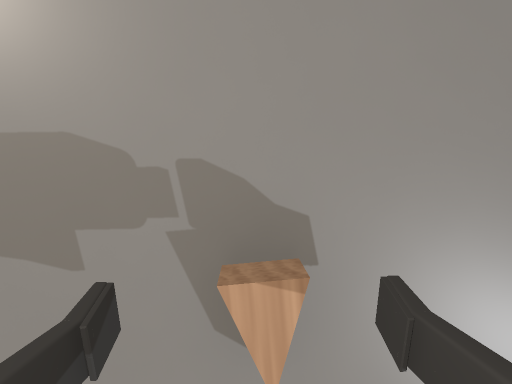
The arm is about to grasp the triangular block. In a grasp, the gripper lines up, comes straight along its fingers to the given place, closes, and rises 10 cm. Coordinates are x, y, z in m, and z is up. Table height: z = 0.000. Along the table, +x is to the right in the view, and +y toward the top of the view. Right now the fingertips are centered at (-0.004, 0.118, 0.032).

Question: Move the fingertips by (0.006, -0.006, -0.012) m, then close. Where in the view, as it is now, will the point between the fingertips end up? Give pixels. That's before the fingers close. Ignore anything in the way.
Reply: (263, 305)

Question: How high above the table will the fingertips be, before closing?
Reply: 0.020 m

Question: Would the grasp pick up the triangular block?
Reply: Yes
